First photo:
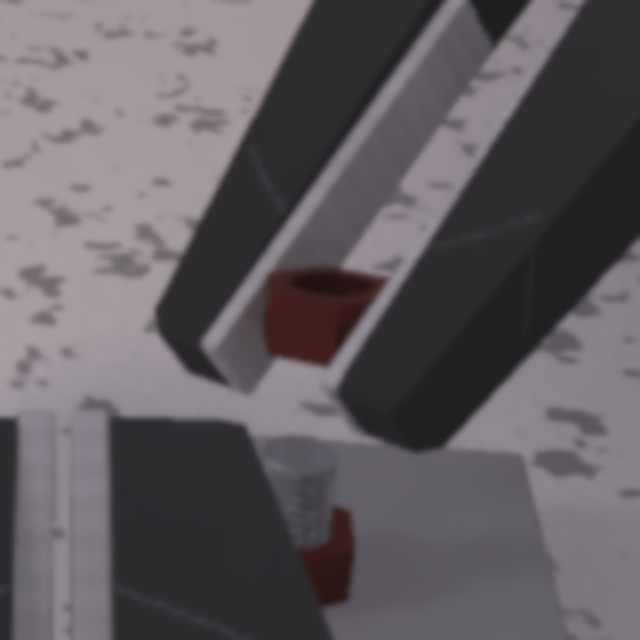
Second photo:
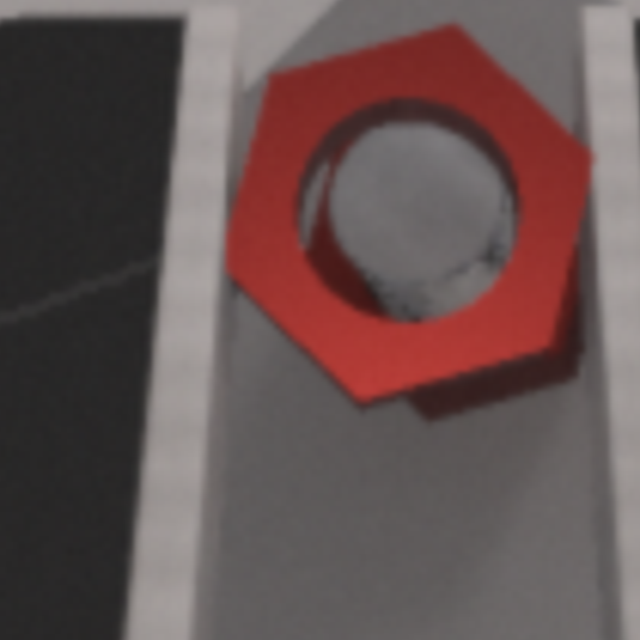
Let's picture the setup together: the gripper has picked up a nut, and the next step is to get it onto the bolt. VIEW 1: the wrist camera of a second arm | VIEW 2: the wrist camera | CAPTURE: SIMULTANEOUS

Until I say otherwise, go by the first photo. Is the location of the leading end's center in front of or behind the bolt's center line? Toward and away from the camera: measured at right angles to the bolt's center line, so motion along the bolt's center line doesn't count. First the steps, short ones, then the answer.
The first photo: leading end at (327, 349), bolt at (300, 452)
The second photo: leading end at (408, 229), bolt at (417, 196)
Let g be the gap along the axis, d the offset away from the first photo's camera, and s the offset to the right in the first photo
s ≈ 1.1 mm
In the first photo it looks 8.1 mm out along the axis: 0.86 g + 0.51 d = 8.1
In the second photo it looks -0.7 mm out along the axis: 0.29 g - 0.95 d - 0.11 s = -0.7
Solving: g = 7.7 mm, d = 3.0 mm
Final answer: Behind
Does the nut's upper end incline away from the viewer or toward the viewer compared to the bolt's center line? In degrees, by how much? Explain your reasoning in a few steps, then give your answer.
If it were straight, the nut would be seen about 62° from end-on
It's seen about 73° from end-on
Its upper end leans 73 - 62 = 11° away from the viewer, so its leading end points toward the viewer
Final answer: 11° away
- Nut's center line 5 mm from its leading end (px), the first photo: (332, 285)
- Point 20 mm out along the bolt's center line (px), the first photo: (327, 216)
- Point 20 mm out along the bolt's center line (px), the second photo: (300, 15)
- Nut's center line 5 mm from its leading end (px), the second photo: (408, 209)
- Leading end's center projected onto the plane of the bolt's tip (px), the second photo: (445, 284)
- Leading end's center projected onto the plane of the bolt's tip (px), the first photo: (317, 435)
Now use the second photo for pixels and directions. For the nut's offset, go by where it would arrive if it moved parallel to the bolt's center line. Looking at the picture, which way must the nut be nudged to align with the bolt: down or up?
Up
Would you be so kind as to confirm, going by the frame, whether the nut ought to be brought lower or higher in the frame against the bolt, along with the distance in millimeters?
Higher, 2.9 mm
